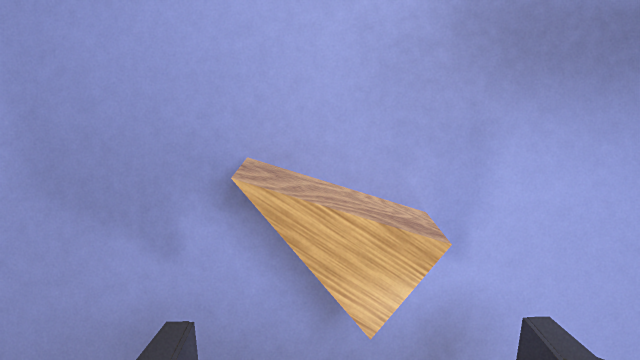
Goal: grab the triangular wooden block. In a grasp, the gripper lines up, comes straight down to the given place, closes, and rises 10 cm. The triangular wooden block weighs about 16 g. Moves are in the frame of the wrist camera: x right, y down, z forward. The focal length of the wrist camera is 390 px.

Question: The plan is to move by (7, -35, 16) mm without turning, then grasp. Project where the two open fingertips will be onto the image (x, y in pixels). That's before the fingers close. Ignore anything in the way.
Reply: (234, 214) and (511, 211)

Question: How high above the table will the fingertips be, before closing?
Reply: 6 mm

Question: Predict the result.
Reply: It's held firmly, and lifts cleanly.
